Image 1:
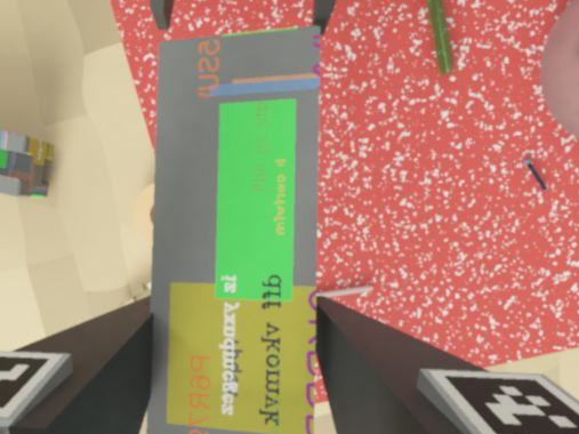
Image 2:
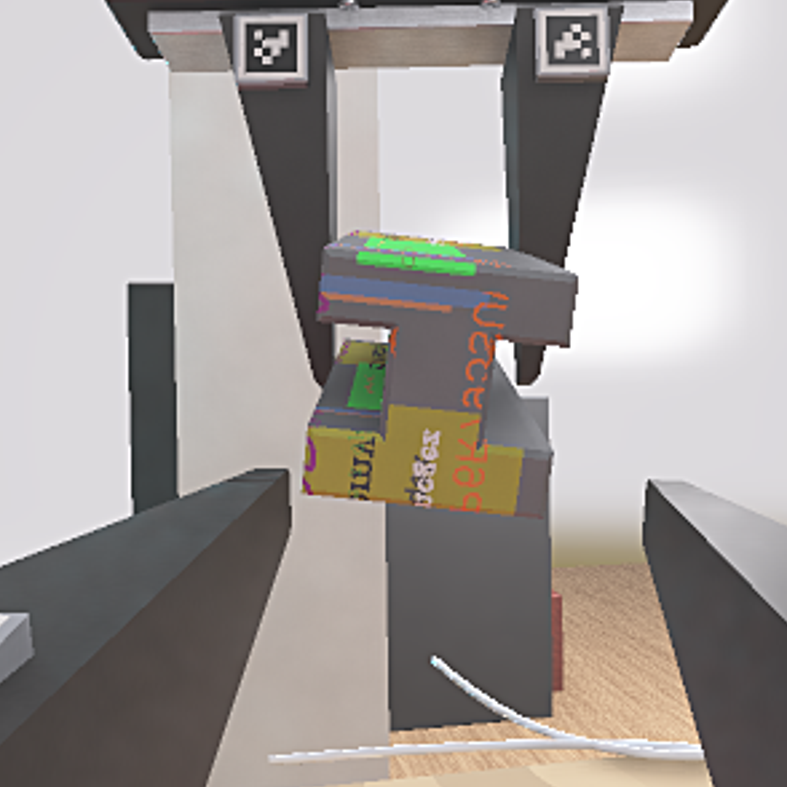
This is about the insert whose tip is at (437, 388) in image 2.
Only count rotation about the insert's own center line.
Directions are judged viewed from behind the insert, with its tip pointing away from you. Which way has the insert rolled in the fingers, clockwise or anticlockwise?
anticlockwise
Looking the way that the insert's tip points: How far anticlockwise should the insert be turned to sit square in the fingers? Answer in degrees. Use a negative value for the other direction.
-7
